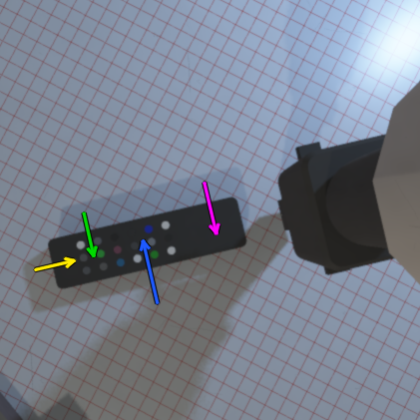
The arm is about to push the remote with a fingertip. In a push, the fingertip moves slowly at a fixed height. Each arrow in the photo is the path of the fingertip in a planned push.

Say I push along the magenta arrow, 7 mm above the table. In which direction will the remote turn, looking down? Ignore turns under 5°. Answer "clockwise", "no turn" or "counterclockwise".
clockwise
